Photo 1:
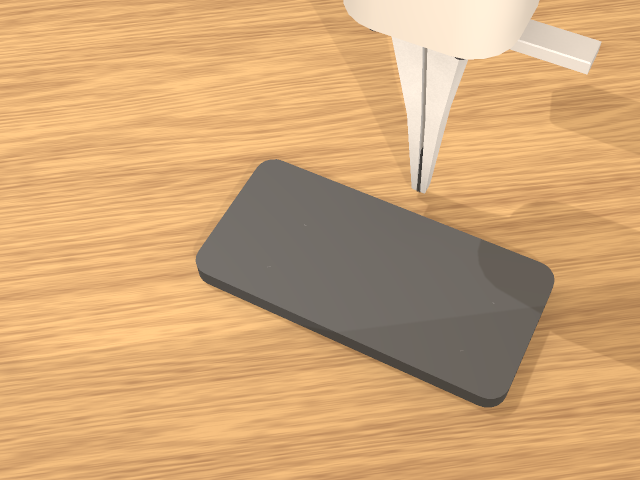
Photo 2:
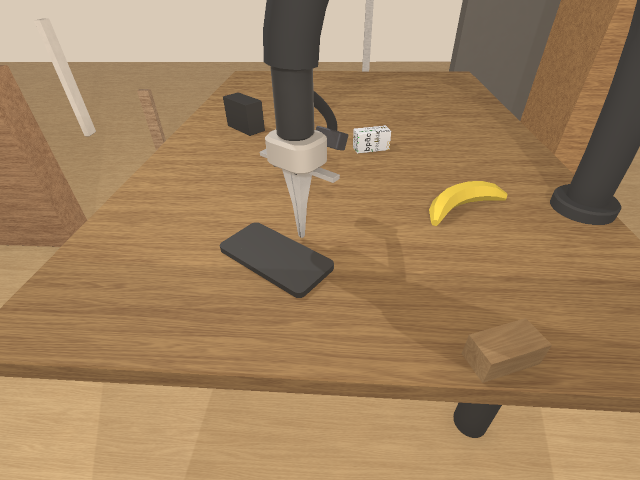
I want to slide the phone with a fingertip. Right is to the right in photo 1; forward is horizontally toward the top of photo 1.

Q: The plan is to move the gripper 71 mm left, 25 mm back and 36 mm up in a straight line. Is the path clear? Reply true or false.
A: true
